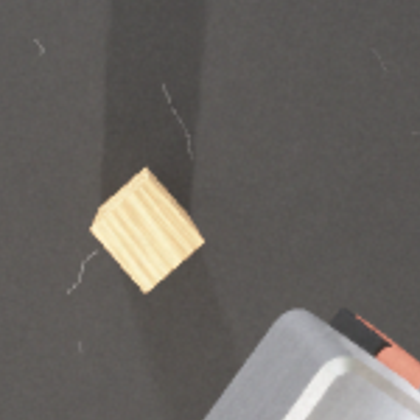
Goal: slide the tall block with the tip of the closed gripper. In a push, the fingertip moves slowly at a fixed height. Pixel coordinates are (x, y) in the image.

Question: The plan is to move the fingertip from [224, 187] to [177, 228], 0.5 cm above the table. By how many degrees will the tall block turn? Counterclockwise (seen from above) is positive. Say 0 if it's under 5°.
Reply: -32
